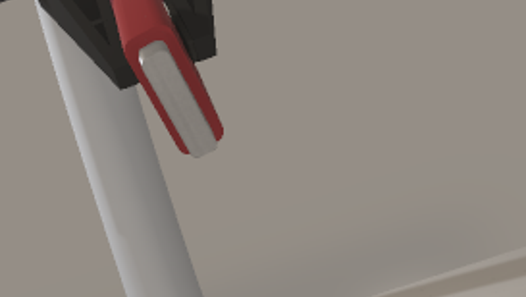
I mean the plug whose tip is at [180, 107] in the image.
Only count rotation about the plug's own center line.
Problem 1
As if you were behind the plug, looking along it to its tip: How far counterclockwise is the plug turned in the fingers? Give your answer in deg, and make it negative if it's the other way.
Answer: -9.3
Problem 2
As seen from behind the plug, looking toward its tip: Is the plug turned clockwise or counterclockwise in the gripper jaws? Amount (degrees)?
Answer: Clockwise, 9.3 degrees
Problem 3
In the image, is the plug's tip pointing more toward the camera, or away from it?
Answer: Toward
